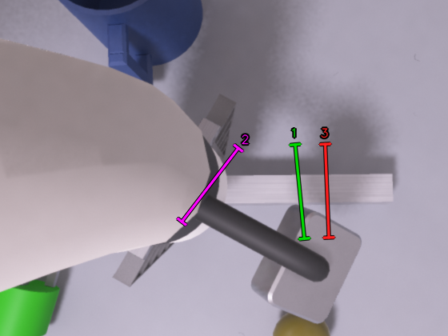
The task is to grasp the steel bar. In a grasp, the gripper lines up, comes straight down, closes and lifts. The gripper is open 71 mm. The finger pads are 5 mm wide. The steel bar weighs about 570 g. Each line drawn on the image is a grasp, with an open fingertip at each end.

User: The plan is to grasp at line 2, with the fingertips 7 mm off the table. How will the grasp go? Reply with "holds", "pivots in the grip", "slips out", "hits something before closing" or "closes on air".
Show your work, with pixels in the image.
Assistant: Open fingertips: [181, 221] and [238, 148]
Way in: clear.
The fingers overlap it by 20 mm from their tips.
They meet a corner or a slope.
That's too steep for friction to hold.
Answer: slips out
